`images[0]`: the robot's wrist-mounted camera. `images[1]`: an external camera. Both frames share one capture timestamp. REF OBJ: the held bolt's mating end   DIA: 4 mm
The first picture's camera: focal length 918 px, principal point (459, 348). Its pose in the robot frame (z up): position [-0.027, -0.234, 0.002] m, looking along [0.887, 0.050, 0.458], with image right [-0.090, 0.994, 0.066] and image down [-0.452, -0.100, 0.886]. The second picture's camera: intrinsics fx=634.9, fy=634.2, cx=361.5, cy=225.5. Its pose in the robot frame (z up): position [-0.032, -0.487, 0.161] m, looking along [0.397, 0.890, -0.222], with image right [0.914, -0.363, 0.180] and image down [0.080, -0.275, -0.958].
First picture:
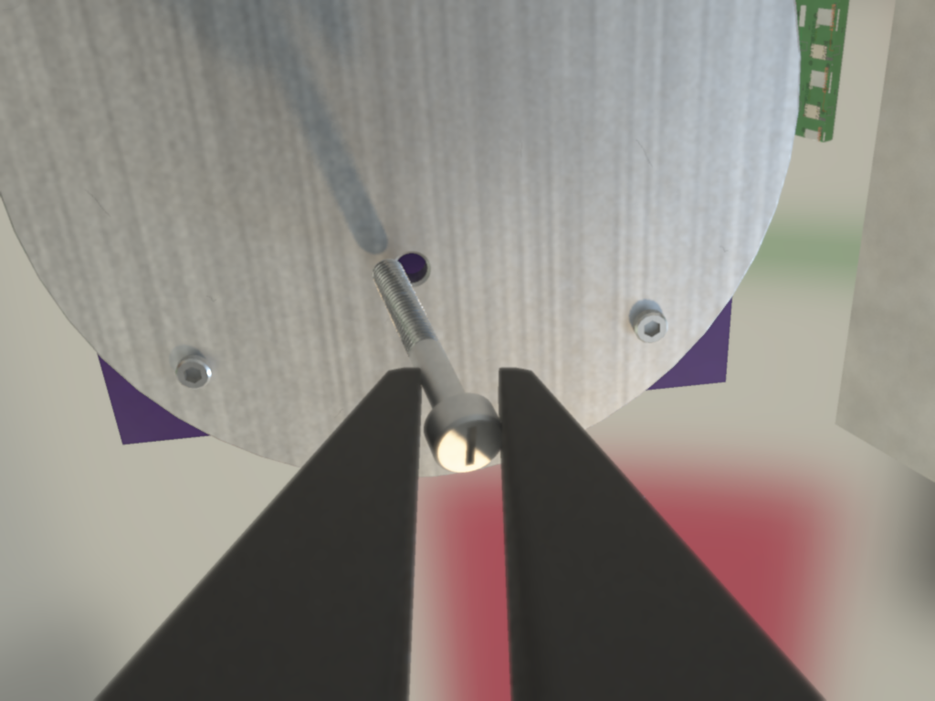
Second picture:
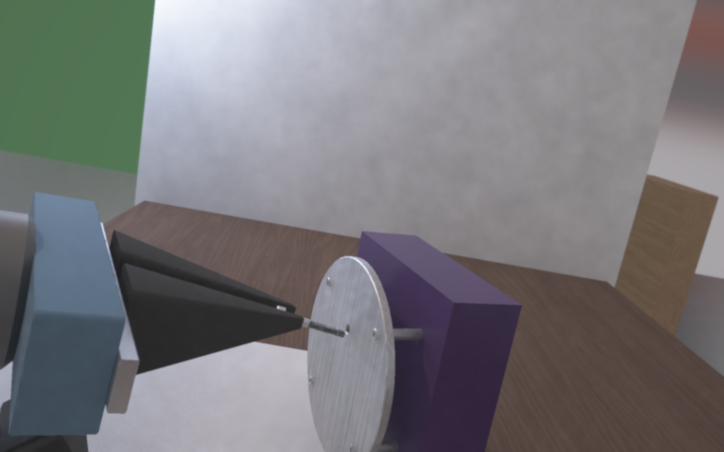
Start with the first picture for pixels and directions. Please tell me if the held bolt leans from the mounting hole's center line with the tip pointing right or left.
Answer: Left
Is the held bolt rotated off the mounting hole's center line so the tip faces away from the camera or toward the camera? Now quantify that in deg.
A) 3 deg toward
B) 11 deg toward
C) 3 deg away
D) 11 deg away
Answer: B
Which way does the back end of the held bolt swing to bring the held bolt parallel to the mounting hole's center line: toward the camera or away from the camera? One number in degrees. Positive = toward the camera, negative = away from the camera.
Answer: 11
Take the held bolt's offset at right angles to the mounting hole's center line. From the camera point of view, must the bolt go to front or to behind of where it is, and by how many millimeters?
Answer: To behind, 1.1 mm
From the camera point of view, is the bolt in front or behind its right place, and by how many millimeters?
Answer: In front, 1.1 mm
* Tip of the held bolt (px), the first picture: (386, 271)
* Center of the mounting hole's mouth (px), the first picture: (411, 269)
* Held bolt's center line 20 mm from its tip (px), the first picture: (431, 365)
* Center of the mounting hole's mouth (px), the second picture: (347, 329)
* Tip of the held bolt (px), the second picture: (344, 334)
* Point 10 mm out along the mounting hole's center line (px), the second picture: (327, 328)
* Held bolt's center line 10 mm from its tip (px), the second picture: (323, 328)
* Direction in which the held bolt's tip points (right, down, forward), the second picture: [0.92, 0.31, 0.24]
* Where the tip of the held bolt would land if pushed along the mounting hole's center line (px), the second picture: (349, 334)
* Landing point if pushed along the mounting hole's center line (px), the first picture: (386, 263)
